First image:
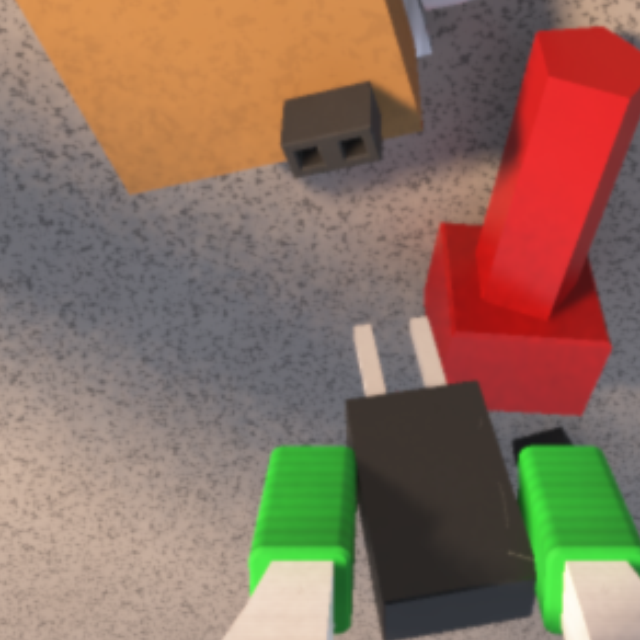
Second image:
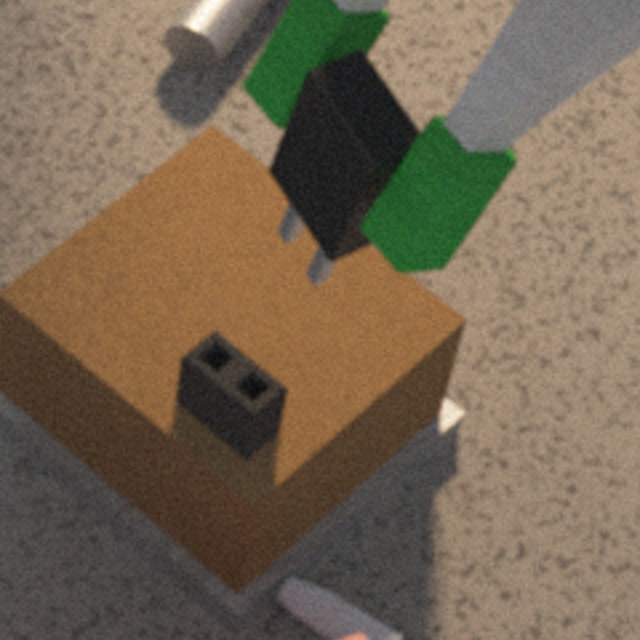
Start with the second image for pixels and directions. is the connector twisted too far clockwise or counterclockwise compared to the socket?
clockwise
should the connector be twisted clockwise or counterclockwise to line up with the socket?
counterclockwise
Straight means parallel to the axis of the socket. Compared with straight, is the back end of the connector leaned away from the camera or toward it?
Toward the camera
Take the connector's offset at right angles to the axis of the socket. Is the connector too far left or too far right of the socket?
right
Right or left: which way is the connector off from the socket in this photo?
It's off to the right.
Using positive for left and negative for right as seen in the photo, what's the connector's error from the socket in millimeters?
-7.3 mm
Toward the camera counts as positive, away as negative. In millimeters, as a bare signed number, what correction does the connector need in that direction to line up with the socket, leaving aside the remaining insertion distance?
-5.4
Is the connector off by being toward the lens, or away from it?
Toward the lens, 5.4 mm.
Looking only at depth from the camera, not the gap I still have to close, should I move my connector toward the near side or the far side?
Toward the far side.
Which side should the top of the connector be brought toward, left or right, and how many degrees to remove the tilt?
Left, 7°
